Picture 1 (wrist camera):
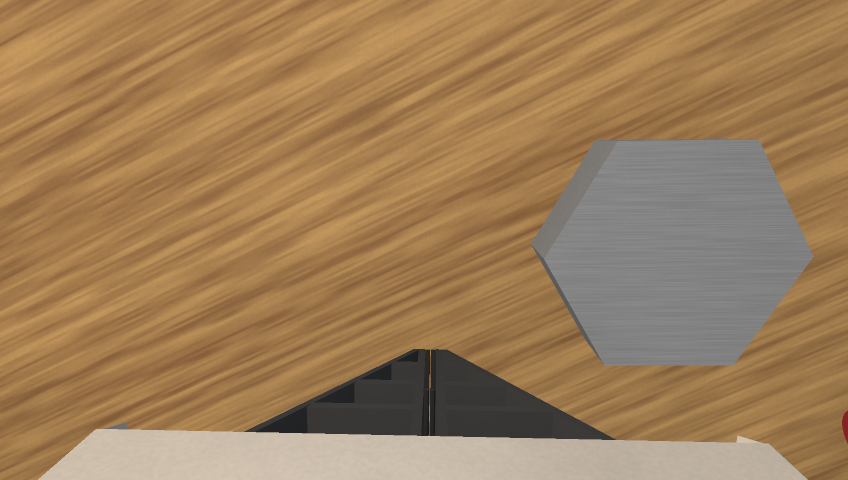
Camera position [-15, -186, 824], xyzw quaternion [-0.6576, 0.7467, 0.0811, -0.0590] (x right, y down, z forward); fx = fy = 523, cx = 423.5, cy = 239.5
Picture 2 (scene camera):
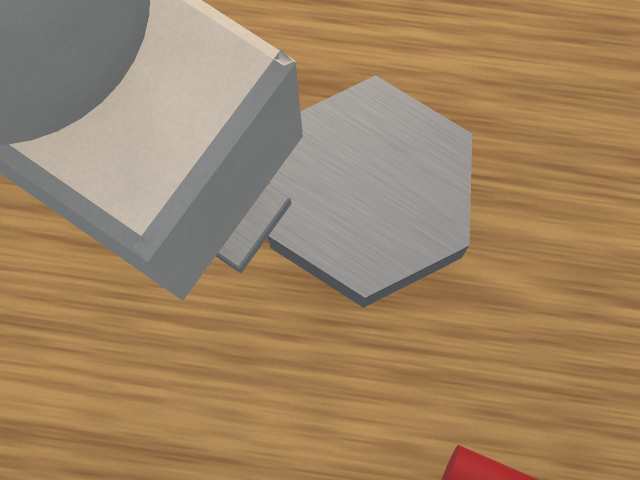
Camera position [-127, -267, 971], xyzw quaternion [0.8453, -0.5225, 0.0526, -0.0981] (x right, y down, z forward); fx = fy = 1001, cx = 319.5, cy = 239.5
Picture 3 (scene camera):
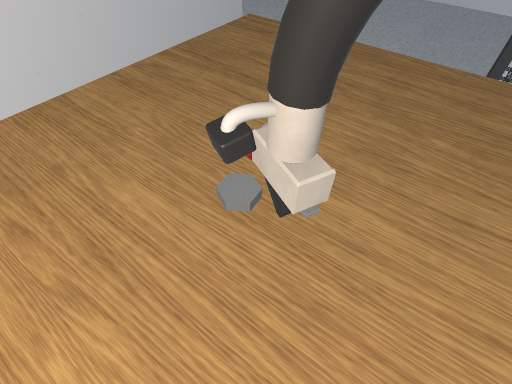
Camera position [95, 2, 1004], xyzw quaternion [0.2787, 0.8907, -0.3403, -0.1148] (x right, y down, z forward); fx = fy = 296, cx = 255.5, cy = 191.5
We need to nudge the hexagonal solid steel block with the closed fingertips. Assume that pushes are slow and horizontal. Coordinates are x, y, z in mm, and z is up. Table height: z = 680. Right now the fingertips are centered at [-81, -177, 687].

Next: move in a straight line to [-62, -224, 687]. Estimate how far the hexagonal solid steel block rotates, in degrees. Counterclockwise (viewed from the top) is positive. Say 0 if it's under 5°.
0

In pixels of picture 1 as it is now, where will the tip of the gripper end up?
[595, 290]

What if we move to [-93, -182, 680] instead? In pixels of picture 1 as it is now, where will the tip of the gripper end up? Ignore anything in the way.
[453, 397]
